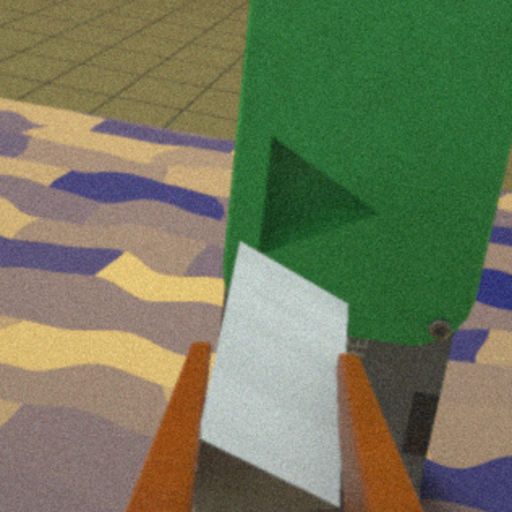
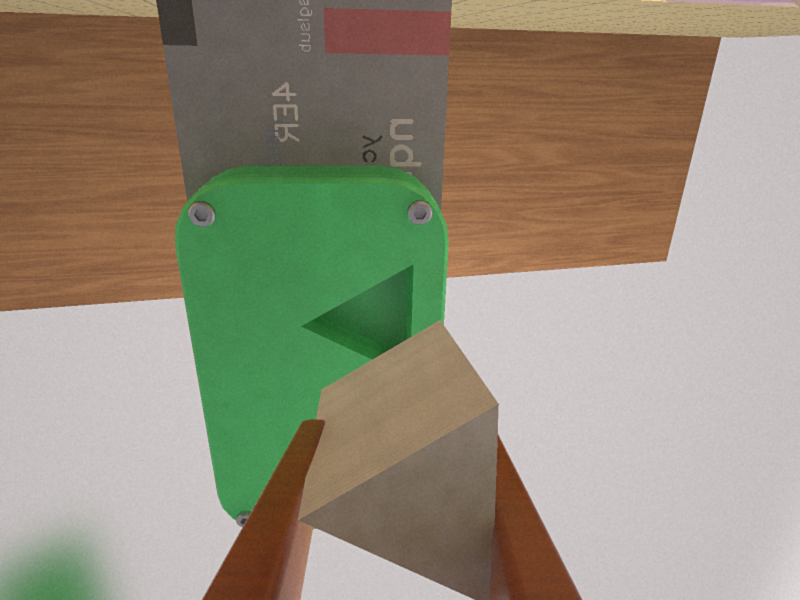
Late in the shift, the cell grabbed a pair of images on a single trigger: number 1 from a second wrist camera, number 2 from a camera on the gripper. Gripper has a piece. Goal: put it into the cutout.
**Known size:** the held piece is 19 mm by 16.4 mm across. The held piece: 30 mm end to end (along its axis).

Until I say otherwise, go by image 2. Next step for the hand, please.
Swing the piece's back end 14° to the far side, pivoting on its tip. Move the piece 2.7 mm left and 2.4 mm to the far side. Then push it straight in.
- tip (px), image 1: (273, 293)
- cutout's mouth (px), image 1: (302, 202)
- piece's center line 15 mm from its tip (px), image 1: (260, 381)
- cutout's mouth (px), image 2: (375, 324)
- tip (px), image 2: (400, 387)
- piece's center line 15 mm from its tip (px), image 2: (412, 434)
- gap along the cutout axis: 24.4 mm
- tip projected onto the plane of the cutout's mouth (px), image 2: (388, 310)
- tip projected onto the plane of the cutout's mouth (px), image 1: (287, 214)
